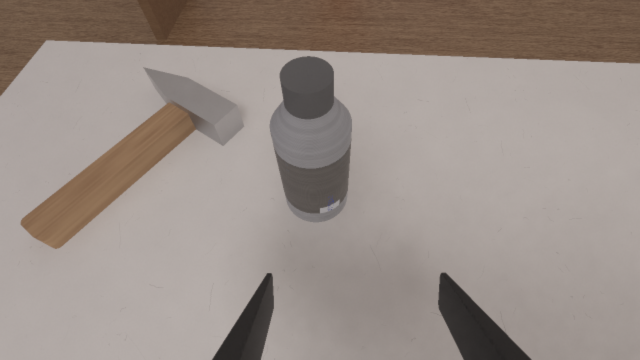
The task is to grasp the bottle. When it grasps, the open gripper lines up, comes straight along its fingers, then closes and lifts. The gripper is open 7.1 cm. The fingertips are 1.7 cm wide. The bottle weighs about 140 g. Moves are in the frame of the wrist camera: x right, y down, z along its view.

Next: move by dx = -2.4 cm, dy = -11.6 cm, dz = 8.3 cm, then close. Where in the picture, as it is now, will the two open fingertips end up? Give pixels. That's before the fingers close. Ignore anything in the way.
(254, 78) and (360, 76)

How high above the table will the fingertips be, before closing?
8.5 cm

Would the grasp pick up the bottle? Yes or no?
Yes

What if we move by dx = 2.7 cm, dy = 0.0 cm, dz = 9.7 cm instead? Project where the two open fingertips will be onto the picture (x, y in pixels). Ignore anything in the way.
(329, 246) and (430, 246)
